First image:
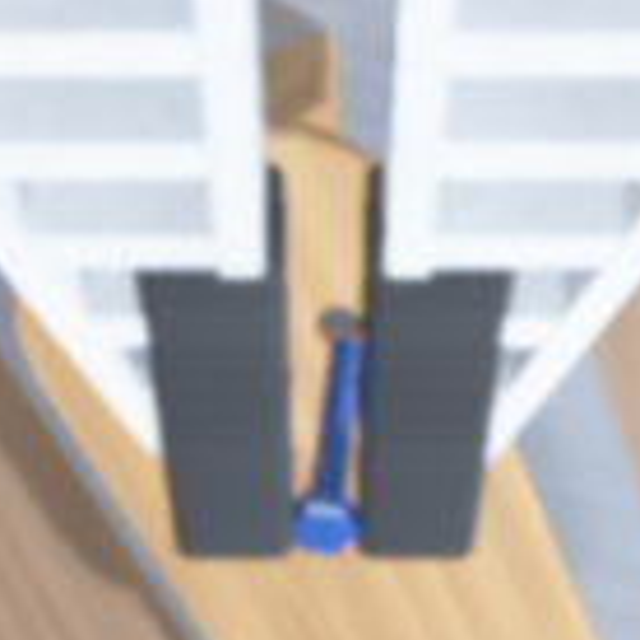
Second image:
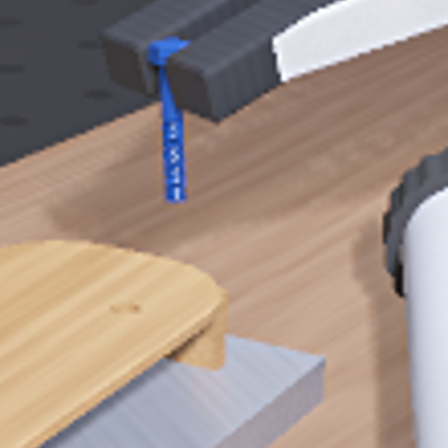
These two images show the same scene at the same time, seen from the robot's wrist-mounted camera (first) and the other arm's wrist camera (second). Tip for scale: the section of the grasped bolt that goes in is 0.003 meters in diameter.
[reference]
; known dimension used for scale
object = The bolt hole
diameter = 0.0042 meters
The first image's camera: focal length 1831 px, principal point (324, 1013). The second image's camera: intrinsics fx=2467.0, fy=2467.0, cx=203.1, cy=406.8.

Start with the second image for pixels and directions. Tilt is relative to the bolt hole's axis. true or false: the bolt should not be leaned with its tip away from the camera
false

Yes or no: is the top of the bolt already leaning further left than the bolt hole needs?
yes

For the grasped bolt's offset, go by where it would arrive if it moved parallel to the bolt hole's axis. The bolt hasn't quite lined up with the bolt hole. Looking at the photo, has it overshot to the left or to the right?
It has overshot to the right.

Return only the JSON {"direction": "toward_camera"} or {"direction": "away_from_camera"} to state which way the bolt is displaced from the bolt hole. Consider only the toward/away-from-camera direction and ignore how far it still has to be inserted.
{"direction": "away_from_camera"}
